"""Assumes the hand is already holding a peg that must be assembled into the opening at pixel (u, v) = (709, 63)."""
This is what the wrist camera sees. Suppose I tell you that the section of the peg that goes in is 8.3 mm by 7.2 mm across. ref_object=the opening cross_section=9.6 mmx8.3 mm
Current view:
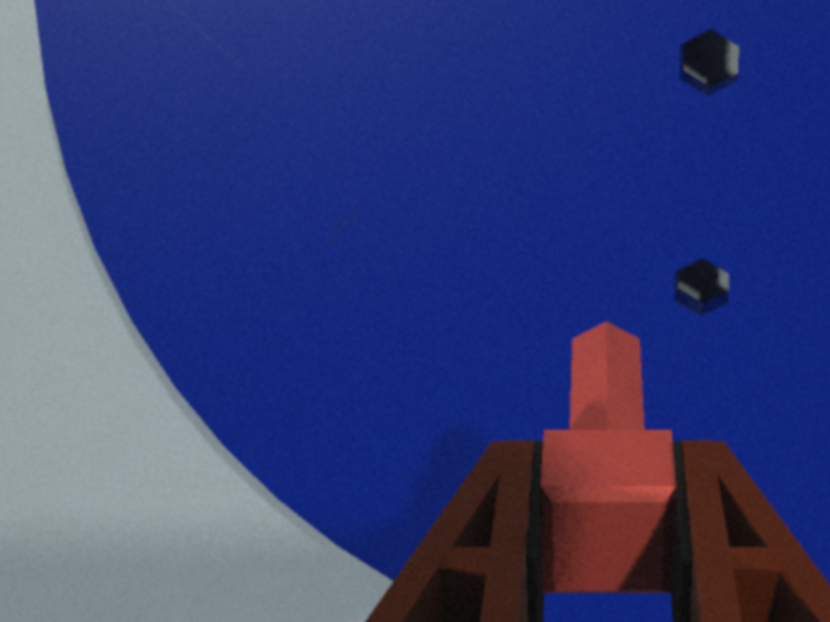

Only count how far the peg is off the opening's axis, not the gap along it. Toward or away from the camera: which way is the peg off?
Away from the camera

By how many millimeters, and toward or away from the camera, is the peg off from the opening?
17.0 mm away from the camera.

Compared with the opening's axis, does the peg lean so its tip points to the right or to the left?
Left

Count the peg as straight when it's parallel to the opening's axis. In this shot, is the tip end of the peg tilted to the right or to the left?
It's tilted to the left.

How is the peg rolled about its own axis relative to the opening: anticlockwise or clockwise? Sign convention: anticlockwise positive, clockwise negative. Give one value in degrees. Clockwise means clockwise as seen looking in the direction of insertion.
-1

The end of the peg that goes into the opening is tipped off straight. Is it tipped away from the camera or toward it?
toward

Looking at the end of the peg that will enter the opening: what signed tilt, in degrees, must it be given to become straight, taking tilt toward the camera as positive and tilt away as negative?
-2°

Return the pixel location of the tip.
[605, 355]

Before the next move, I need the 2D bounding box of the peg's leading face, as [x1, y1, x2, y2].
[572, 323, 639, 387]

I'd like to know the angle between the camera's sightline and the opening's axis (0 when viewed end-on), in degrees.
13 degrees

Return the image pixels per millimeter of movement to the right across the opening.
6.9

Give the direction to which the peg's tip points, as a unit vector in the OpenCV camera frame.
[0.00, -0.55, 0.84]

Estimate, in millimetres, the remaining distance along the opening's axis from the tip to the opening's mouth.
Hard to tell when looking along the axis: probably 57 to 79 mm. A side view would settle it.

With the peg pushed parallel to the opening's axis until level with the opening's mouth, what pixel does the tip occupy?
[670, 171]

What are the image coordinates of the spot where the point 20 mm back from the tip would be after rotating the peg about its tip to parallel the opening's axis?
[576, 439]
